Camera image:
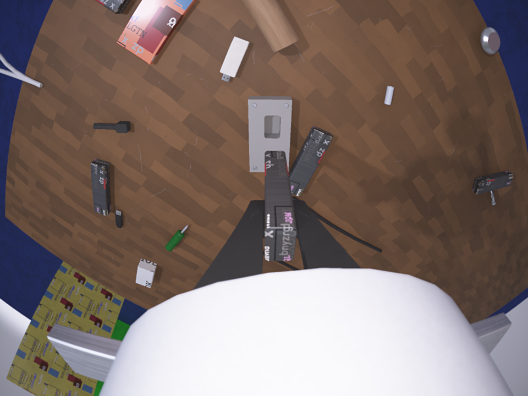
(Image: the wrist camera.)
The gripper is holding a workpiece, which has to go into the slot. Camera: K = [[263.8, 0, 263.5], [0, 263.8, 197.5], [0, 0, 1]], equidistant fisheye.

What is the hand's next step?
It's lined up and straight, so push it straight in.
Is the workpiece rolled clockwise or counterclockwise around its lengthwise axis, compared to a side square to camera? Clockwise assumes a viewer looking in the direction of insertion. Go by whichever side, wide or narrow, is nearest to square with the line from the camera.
Clockwise
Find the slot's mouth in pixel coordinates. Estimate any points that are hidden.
(272, 127)
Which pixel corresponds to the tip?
(274, 164)
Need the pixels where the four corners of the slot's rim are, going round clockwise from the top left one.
(264, 115), (280, 115), (280, 138), (264, 138)
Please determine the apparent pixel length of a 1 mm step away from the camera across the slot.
1.0
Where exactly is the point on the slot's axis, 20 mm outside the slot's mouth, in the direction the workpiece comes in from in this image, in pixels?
(272, 134)
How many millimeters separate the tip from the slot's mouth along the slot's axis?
Hard to tell at this size: about 56 to 83 mm. A closer look would settle it.
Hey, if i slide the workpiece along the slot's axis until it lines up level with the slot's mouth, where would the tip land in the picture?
(271, 126)
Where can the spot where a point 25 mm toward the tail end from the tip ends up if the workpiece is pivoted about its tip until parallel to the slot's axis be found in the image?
(276, 183)
